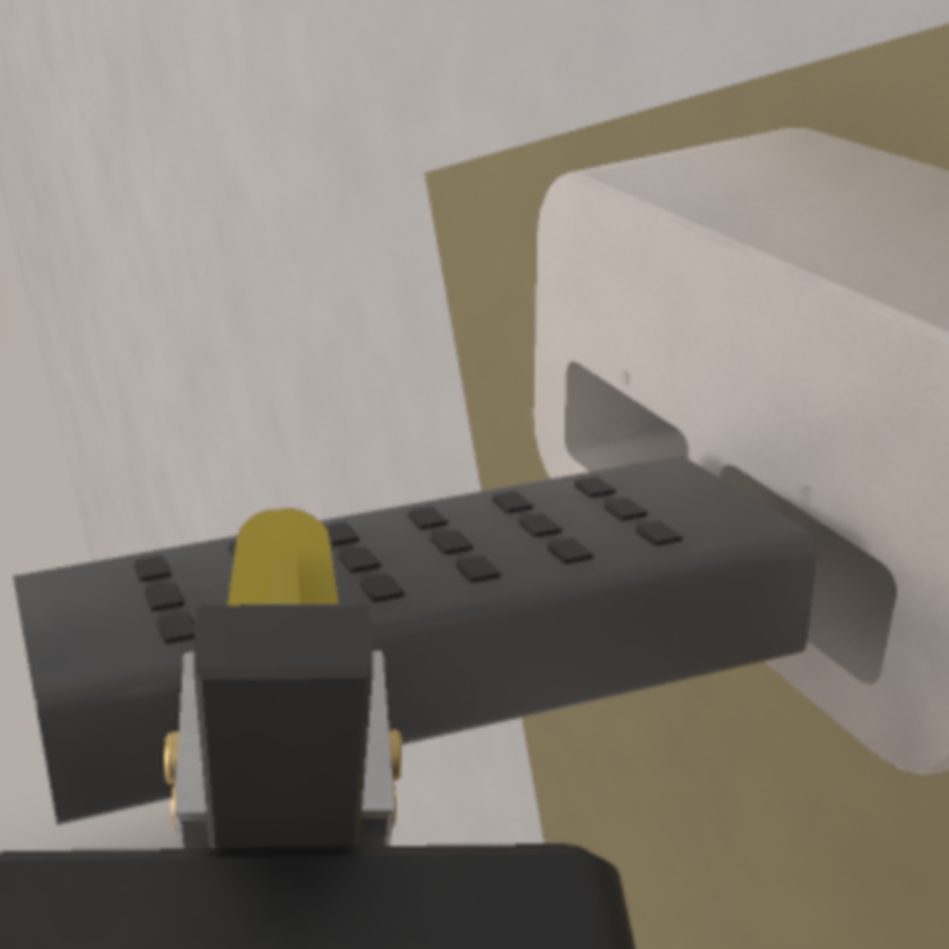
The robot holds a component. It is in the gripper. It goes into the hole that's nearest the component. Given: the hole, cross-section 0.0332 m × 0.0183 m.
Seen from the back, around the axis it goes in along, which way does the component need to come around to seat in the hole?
Clockwise
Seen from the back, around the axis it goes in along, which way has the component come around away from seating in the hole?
Counterclockwise
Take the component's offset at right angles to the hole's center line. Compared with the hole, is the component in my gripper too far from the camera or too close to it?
It's too far from the camera.
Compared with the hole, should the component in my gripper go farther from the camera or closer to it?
It should go closer to the camera.
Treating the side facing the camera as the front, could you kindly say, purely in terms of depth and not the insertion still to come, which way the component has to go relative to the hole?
Toward the front
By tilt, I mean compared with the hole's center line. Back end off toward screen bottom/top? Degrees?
Toward screen top, 6°
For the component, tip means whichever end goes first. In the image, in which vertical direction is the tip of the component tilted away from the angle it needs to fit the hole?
Down
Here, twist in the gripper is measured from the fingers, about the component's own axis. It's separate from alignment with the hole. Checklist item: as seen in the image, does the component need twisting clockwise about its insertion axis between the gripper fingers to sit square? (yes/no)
Yes
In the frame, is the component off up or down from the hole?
up
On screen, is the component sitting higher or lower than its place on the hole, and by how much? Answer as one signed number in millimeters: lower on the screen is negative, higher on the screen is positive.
+5 mm
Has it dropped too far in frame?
No
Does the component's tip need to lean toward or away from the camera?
It needs to lean away from the camera.
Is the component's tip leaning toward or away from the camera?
It's leaning toward the camera.
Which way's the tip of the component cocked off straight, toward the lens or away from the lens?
Toward
